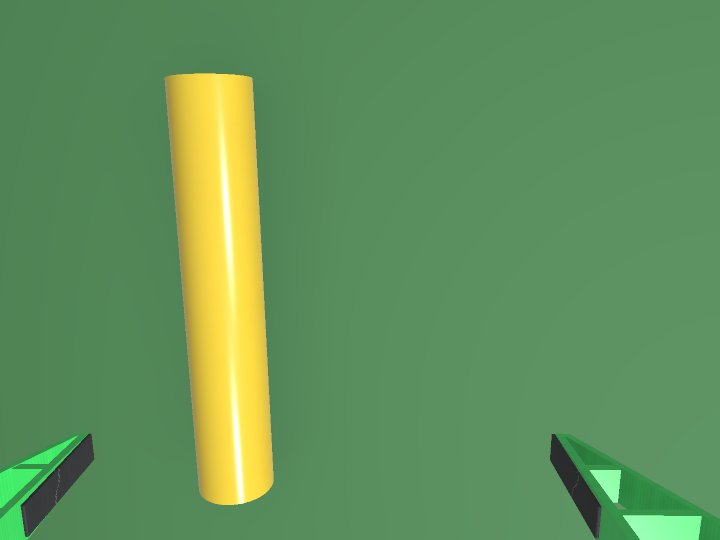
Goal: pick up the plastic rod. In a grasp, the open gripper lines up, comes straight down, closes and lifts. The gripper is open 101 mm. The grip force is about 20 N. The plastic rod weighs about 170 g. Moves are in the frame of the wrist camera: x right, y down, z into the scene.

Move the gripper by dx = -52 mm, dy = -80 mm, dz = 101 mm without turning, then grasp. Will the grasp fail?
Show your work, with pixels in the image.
Open fingertips: (78, 165) and (335, 164)
Their height above the table: 41 mm
Way in: clear.
Between the pads: nothing. They close 5 mm short of it.
Answer: Yes.

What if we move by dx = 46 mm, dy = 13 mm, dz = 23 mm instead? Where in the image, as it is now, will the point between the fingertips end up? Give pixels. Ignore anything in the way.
(505, 471)

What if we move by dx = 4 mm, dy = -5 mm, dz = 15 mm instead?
(339, 408)

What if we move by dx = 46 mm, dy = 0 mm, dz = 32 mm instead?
(496, 411)

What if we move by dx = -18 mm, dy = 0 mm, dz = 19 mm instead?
(253, 423)

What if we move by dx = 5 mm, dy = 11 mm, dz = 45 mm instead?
(348, 437)

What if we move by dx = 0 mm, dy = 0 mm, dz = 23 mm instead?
(326, 419)

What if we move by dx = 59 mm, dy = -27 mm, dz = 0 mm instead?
(589, 322)

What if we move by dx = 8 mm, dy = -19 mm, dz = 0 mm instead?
(357, 358)
